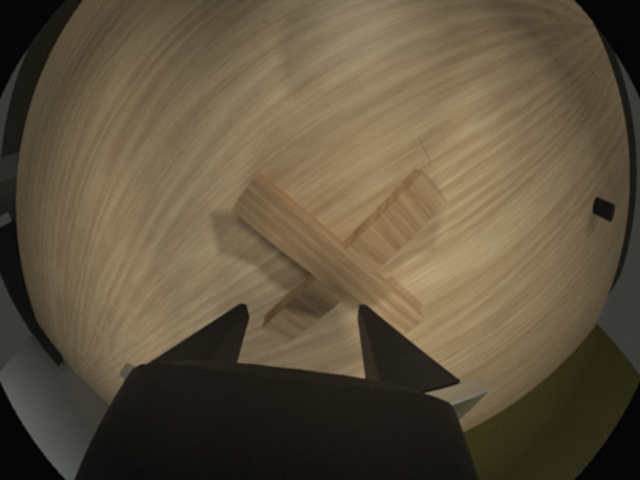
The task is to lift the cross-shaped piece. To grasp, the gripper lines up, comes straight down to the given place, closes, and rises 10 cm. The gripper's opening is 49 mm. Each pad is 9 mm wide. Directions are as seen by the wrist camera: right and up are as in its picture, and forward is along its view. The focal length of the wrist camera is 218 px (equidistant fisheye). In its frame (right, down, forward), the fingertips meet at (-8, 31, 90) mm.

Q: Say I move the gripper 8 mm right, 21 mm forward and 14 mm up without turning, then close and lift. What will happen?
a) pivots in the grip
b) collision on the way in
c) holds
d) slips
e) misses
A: b

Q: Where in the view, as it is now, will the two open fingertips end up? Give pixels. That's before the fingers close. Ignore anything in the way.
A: (273, 273) and (366, 272)

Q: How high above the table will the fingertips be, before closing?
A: 5 mm
